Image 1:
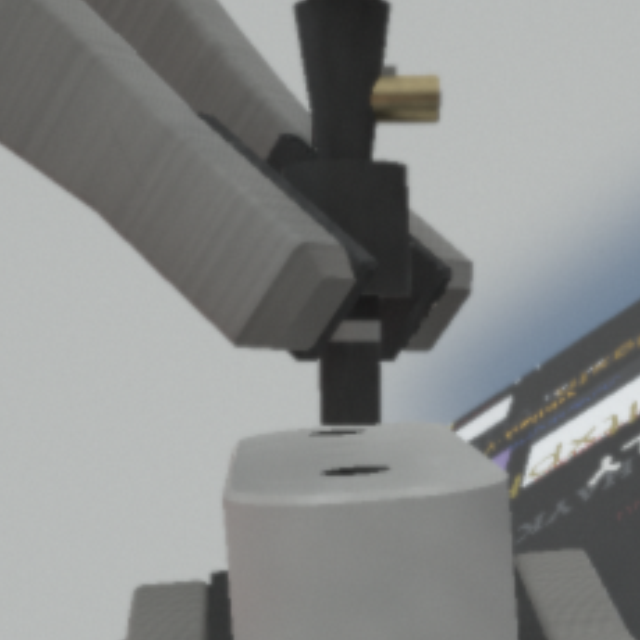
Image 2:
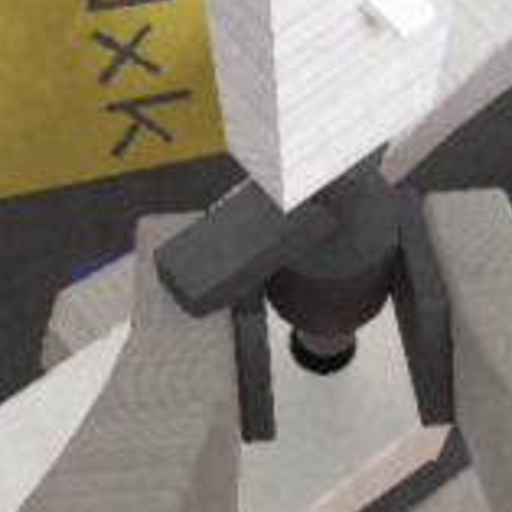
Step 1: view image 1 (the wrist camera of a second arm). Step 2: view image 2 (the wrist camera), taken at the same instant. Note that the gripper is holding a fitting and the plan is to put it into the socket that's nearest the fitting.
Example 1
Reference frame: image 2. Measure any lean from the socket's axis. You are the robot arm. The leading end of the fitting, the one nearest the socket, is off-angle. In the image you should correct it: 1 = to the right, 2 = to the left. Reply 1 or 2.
2
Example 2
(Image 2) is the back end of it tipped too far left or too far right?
left
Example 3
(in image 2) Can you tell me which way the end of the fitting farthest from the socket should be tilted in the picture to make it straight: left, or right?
Right
